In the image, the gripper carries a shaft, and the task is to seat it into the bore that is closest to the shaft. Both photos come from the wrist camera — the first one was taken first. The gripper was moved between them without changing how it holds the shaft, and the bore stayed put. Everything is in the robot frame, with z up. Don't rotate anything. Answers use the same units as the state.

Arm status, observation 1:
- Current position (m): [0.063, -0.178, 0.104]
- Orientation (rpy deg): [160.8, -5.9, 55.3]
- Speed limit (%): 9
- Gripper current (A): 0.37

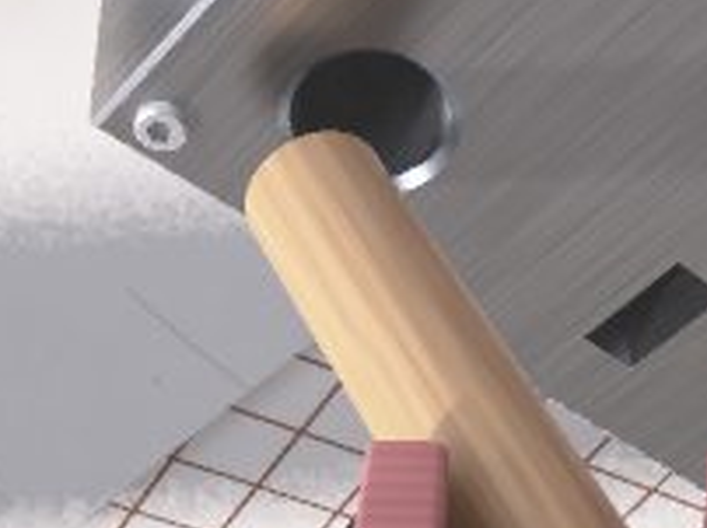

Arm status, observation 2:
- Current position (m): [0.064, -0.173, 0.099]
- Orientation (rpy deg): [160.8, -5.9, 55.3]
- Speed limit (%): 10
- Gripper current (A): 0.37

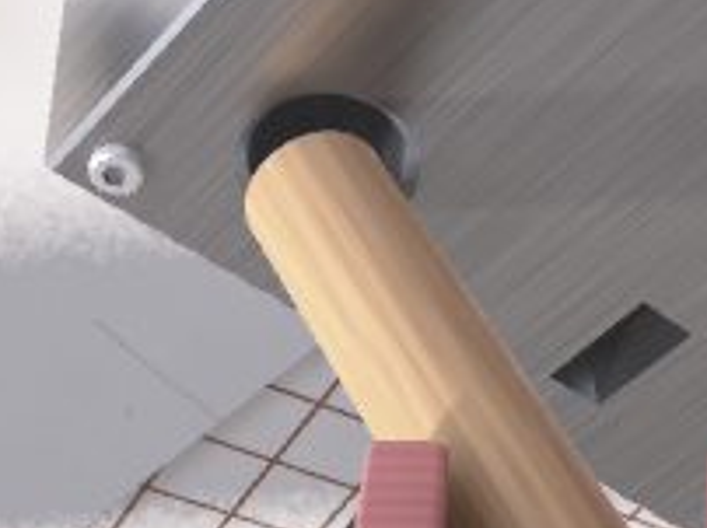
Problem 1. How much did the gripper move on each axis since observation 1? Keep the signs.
[0.001, 0.005, -0.005]
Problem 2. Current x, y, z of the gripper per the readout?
[0.064, -0.173, 0.099]
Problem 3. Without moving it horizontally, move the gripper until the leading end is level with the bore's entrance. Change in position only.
[0.000, 0.000, -0.004]
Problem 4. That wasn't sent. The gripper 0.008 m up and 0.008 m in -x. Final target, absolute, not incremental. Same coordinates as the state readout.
[0.056, -0.173, 0.107]
